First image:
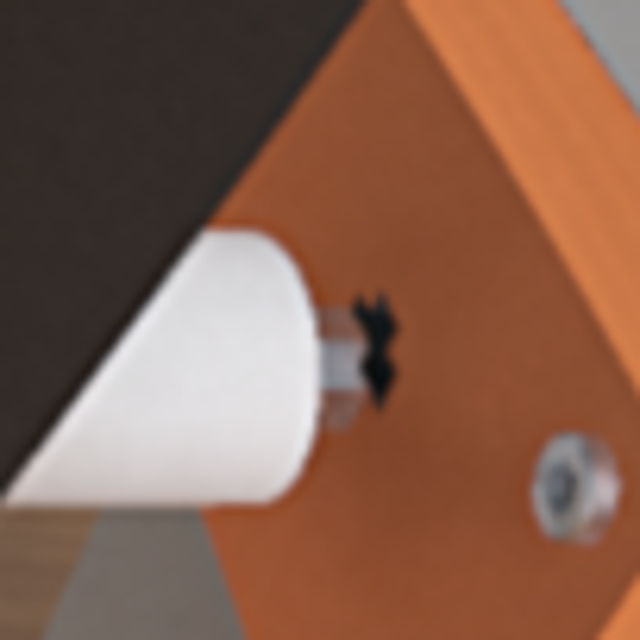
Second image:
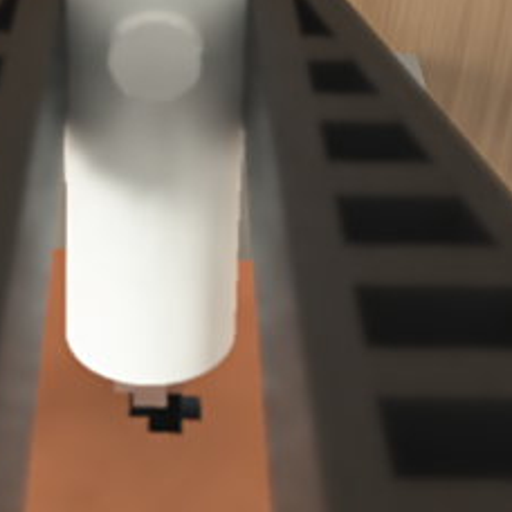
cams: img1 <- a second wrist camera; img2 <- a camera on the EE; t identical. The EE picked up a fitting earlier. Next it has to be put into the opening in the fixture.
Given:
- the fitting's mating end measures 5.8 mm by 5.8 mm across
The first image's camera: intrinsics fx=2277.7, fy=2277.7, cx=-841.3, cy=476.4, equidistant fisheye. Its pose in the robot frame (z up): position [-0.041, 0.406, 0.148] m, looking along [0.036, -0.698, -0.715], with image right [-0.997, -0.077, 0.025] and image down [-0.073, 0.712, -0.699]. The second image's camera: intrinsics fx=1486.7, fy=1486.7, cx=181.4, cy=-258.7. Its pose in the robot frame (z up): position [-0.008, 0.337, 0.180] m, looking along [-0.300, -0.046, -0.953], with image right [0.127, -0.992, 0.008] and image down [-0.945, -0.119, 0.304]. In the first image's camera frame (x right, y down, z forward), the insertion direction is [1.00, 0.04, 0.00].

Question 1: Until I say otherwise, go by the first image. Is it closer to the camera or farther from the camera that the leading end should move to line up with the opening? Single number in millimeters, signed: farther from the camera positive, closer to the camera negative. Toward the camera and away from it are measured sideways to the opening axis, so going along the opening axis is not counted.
1.1
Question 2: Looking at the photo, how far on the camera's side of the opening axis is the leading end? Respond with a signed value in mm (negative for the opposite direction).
1.1
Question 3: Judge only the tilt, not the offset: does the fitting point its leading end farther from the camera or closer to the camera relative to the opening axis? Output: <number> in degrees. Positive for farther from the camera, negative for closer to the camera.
3
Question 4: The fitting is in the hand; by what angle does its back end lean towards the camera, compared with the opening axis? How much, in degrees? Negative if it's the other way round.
3
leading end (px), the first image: (338, 368)
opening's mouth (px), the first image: (369, 351)
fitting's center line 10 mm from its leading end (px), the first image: (164, 365)
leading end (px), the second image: (150, 381)
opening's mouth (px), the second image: (165, 406)
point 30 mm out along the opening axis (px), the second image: (196, 85)
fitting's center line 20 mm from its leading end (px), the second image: (153, 169)
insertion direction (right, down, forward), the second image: [-0.08, 0.95, 0.30]
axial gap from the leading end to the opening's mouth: 2.4 mm
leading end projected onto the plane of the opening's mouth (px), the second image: (147, 405)
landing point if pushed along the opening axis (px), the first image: (378, 371)
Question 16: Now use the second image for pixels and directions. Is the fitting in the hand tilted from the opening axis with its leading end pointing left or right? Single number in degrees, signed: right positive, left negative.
4
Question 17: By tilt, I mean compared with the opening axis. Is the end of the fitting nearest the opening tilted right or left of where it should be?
right
